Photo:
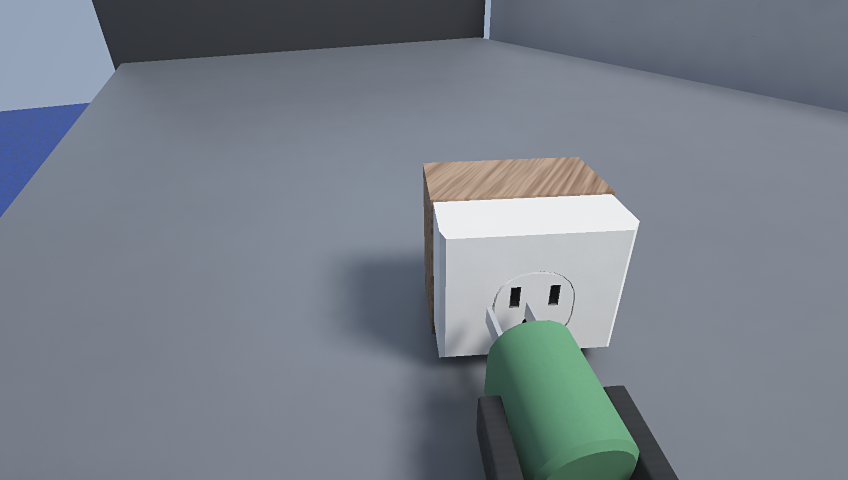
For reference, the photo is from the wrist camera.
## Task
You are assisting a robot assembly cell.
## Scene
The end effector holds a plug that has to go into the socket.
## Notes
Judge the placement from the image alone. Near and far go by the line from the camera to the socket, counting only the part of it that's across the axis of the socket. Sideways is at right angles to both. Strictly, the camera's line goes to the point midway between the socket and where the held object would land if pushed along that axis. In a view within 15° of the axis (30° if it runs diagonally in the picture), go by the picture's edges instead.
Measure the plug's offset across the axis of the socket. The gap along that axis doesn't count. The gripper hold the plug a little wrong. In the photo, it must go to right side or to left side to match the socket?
Right side
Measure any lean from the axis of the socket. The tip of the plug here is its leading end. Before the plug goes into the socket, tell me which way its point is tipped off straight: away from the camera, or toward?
Toward
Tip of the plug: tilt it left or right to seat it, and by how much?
Right by 3°
